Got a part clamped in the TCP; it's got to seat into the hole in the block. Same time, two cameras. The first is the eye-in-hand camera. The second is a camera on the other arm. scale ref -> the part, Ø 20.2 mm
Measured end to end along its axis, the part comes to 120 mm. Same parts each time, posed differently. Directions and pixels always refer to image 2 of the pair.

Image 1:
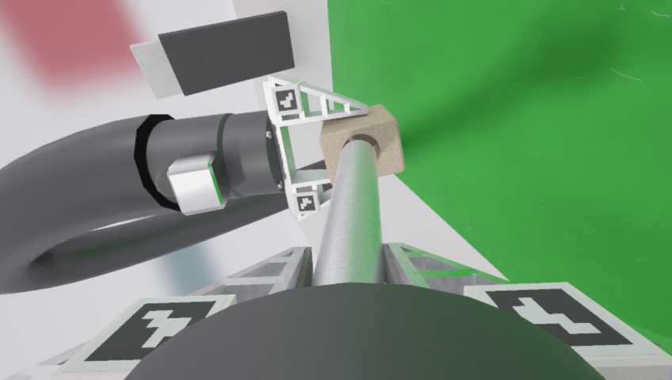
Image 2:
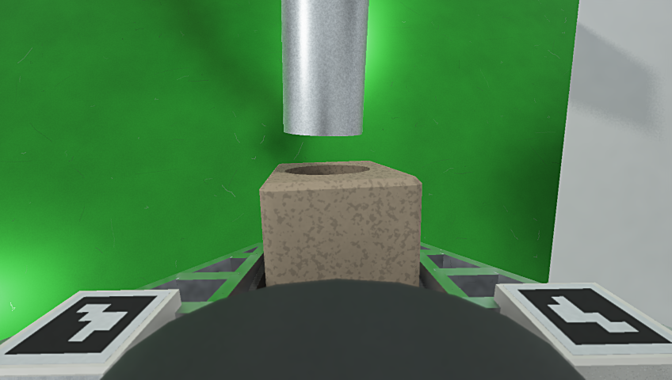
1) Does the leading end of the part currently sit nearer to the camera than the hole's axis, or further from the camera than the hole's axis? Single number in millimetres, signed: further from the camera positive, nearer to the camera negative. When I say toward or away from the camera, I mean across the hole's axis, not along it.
-2.1
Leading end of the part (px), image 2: (323, 132)
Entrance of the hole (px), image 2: (327, 169)
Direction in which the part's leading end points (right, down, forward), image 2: [-0.03, 0.96, 0.28]

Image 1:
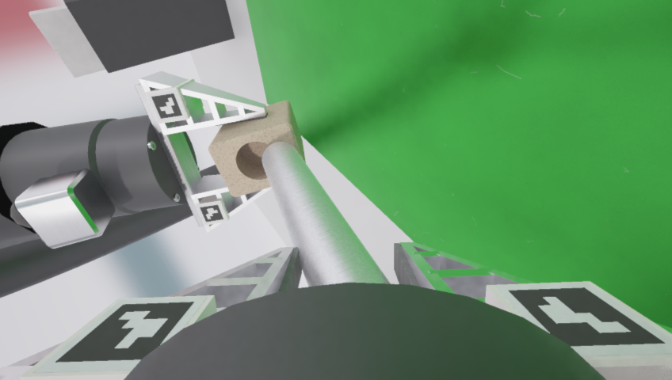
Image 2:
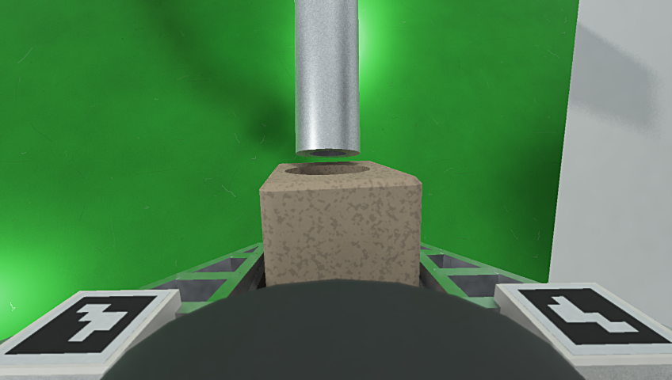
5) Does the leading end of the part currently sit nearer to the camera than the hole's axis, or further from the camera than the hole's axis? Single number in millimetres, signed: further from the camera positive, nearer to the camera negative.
13.1
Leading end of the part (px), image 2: (327, 153)
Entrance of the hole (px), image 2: (327, 169)
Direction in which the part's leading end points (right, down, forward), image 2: [0.01, 1.00, -0.02]

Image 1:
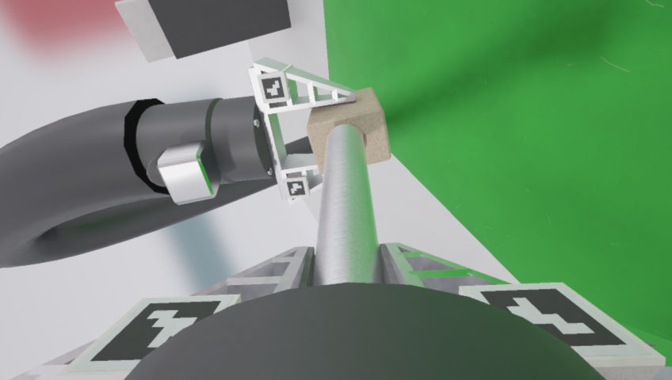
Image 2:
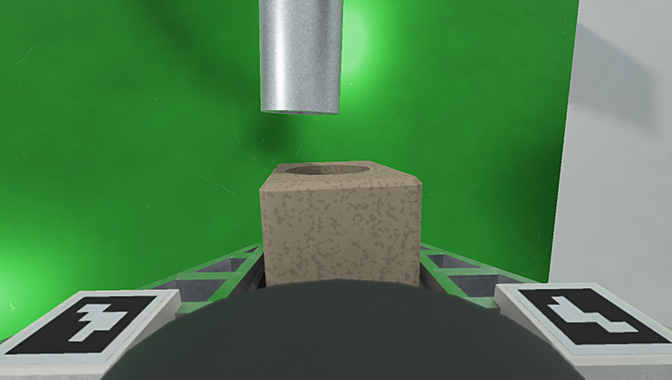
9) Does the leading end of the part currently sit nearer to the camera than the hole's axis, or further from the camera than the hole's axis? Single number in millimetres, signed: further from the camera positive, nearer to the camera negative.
-0.8
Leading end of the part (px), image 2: (300, 112)
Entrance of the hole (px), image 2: (327, 169)
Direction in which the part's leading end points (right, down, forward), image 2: [-0.03, 0.98, 0.20]

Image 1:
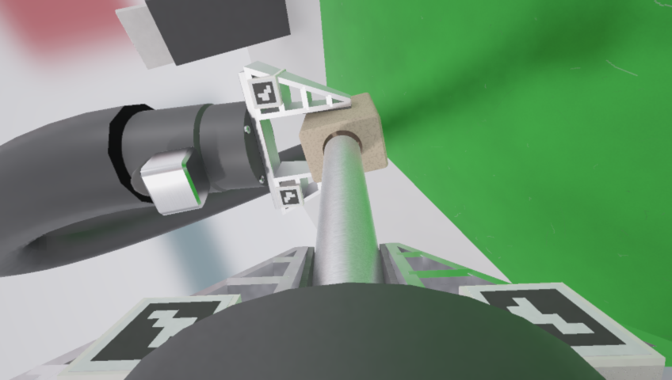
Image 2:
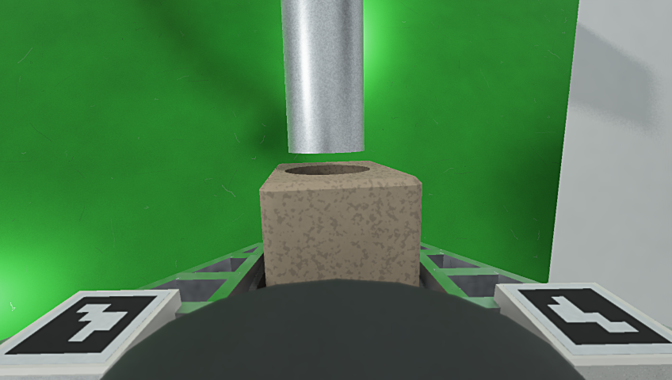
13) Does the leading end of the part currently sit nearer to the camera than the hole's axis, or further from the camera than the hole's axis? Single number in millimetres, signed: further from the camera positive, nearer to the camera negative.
-0.2
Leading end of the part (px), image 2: (326, 151)
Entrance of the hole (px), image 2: (327, 169)
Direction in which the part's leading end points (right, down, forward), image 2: [0.02, 0.98, 0.18]
